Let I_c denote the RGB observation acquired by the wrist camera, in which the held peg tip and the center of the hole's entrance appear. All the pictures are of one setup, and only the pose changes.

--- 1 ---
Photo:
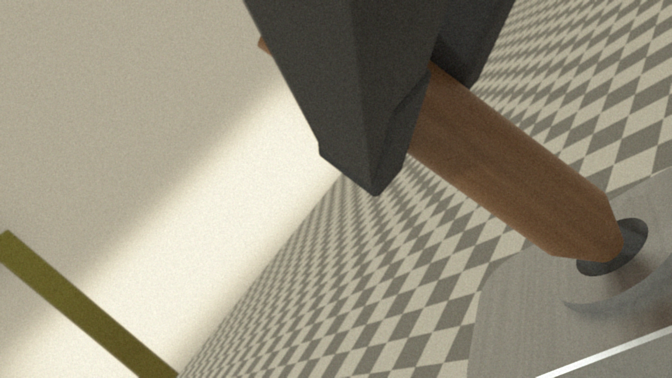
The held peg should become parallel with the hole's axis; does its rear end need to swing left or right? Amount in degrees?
8° right
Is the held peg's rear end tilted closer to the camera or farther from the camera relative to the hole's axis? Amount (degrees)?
5° closer
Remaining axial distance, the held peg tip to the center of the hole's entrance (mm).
1.8 mm

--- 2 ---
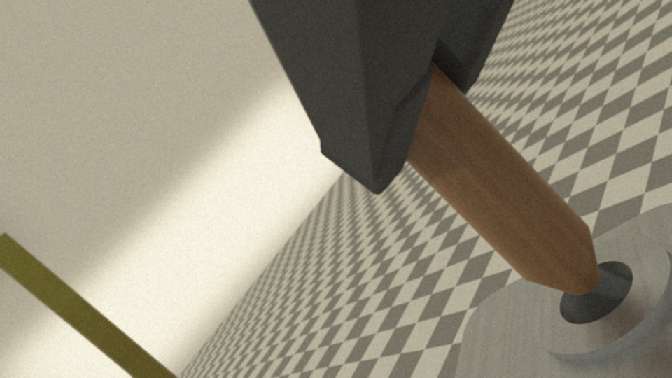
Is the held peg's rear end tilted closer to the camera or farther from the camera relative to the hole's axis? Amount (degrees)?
2° closer
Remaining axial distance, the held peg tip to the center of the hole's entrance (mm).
2.5 mm

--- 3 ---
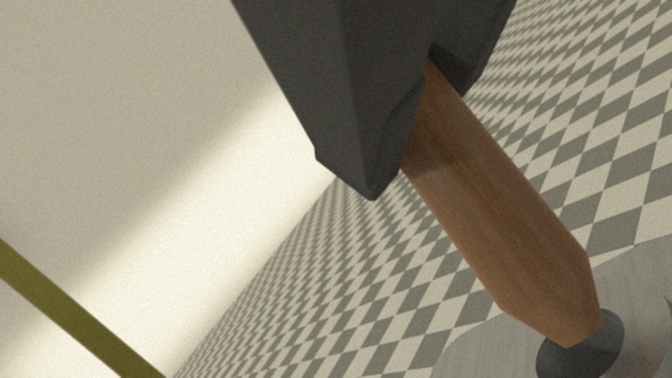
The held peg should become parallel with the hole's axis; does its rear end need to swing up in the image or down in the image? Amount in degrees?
10° down
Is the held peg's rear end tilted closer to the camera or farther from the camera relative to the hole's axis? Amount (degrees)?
29° farther
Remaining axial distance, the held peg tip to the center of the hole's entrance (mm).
3.3 mm

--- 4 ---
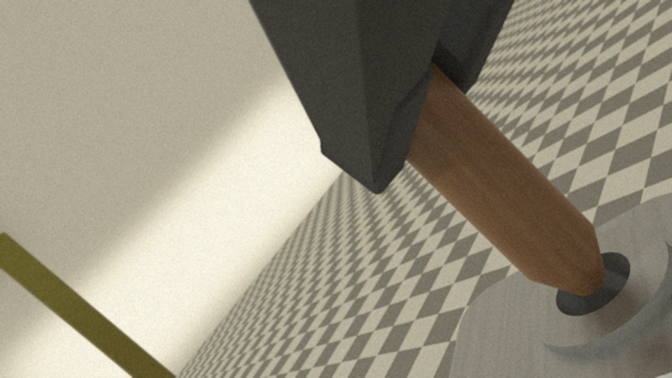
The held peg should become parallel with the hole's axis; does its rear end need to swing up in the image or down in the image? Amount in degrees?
0°
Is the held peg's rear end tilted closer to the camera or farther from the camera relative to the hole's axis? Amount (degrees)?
0°
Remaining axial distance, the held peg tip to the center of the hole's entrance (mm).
0.1 mm

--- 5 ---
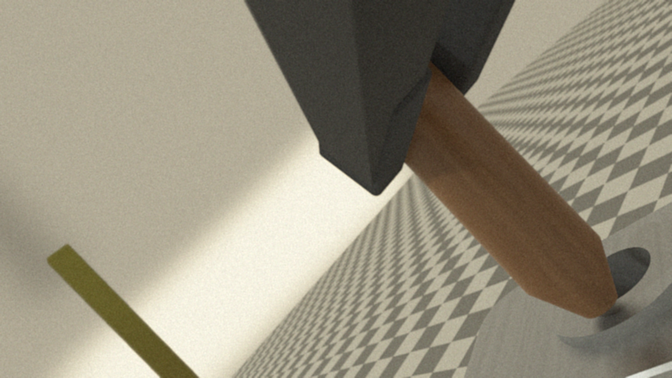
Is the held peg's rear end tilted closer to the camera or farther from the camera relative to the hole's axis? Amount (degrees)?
6° farther
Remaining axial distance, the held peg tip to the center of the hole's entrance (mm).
1.4 mm

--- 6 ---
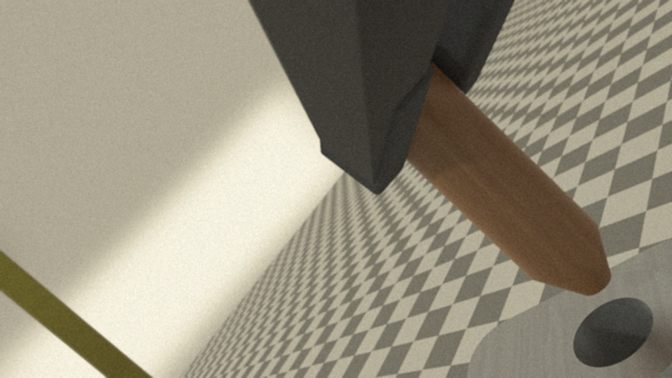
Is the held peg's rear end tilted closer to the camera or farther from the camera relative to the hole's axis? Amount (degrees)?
2° farther
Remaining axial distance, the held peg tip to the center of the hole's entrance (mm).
6.0 mm

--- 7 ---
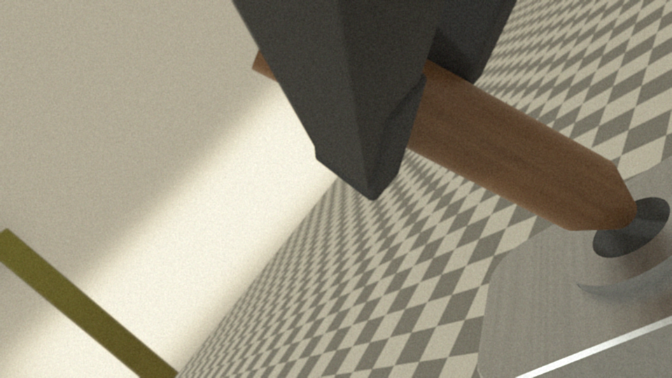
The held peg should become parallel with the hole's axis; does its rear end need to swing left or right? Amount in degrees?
15° right
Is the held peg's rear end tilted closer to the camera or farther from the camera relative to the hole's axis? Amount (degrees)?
11° closer
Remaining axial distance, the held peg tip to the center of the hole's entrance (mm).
1.1 mm
